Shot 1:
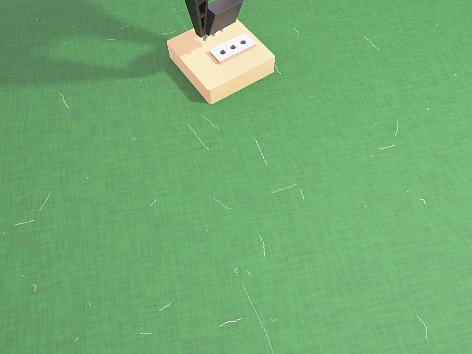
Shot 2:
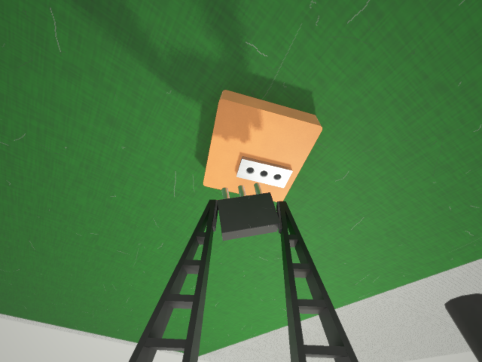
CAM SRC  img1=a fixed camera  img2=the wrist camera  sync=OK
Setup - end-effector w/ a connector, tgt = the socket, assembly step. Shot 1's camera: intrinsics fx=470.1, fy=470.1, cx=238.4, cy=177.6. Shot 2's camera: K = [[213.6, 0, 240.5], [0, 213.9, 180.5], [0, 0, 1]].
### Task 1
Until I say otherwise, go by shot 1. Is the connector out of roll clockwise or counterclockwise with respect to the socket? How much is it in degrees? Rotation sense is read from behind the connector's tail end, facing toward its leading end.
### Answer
counterclockwise, 14.8°

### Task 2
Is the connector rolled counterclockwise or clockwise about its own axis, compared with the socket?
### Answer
counterclockwise

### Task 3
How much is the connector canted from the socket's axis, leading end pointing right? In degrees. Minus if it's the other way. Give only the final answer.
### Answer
-18.8

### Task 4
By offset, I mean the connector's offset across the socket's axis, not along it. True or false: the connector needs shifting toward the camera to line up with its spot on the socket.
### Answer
False

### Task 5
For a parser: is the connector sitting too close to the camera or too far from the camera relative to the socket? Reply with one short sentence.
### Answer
It is too close to the camera.

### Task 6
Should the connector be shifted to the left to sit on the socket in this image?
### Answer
No

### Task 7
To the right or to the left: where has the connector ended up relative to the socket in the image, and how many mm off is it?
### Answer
To the left, 17 mm
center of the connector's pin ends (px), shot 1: (213, 34)
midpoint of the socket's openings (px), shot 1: (232, 46)
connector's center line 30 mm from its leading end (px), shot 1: (222, 8)
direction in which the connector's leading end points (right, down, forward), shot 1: [-0.29, 0.52, 0.81]
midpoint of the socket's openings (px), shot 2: (263, 174)
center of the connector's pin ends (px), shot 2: (240, 186)
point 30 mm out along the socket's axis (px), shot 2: (265, 199)
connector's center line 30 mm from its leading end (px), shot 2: (248, 223)
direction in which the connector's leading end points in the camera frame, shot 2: [-0.18, -0.79, 0.58]
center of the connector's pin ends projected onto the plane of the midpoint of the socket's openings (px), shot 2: (242, 167)
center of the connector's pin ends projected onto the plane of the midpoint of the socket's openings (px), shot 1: (215, 54)
